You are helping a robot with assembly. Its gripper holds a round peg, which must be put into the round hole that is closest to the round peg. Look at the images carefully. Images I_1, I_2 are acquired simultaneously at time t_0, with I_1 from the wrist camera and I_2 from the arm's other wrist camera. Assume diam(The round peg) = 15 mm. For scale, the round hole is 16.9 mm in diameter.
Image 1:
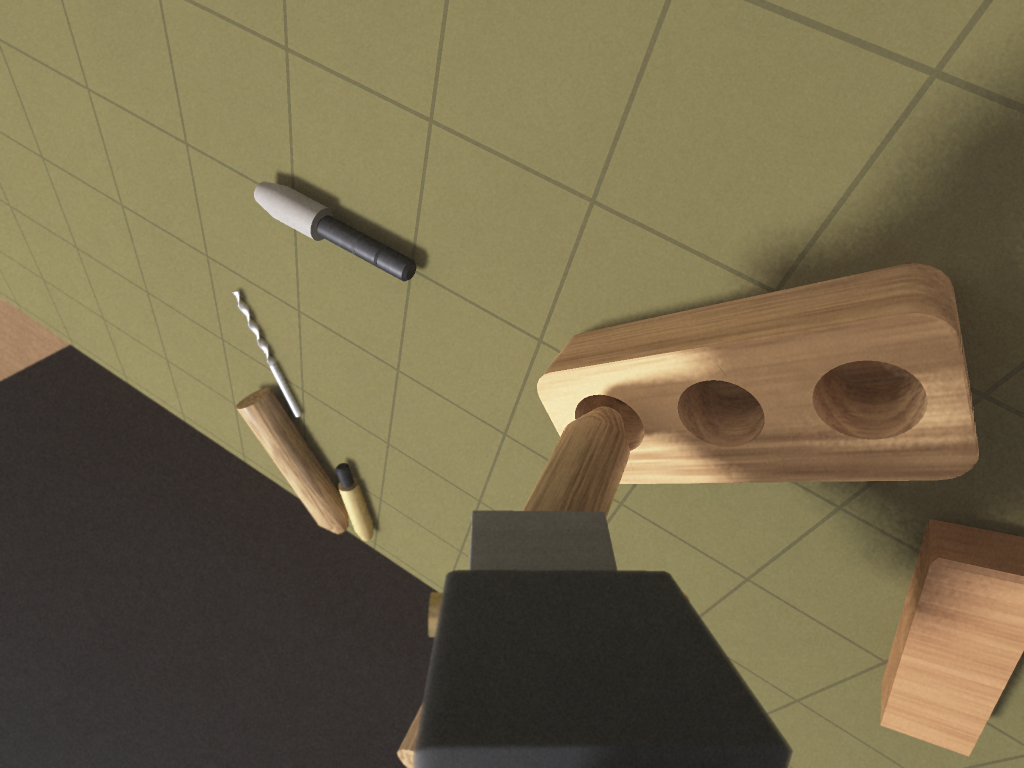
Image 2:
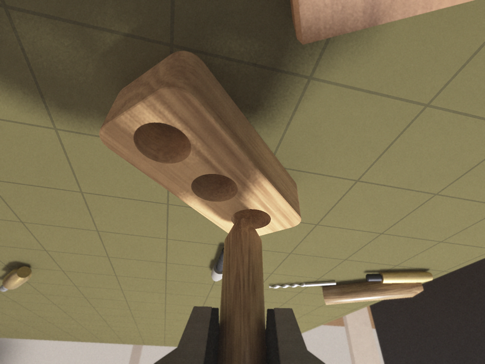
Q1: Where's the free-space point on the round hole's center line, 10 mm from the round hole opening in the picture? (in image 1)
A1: [592, 452]
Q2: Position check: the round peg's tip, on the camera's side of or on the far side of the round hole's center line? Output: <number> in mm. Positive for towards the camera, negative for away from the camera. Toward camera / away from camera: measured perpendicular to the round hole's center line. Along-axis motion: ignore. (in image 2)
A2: -0.1
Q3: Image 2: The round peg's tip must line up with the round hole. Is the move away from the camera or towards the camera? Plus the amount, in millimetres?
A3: towards, 0.1 mm
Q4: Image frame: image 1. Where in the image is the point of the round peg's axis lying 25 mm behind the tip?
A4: [570, 500]
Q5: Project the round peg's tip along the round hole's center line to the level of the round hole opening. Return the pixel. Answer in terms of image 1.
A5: [609, 414]
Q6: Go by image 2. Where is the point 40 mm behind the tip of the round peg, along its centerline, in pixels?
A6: [242, 327]
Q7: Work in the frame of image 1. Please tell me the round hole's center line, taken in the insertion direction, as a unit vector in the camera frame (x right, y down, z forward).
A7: [0.47, -0.57, 0.68]
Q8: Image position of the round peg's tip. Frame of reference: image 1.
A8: [607, 418]
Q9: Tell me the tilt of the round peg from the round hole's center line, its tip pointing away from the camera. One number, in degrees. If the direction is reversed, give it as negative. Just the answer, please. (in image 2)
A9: 4
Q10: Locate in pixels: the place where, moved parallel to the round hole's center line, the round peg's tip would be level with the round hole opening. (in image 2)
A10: [243, 219]
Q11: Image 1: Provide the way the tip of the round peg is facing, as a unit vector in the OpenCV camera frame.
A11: [0.40, -0.60, 0.69]
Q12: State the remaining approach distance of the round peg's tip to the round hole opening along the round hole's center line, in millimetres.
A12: 1.7 mm
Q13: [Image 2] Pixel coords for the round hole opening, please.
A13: [251, 219]
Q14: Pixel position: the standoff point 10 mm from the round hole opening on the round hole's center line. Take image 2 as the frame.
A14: [251, 241]
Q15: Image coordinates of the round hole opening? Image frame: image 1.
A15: [608, 424]
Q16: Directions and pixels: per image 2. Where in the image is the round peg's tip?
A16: [243, 223]
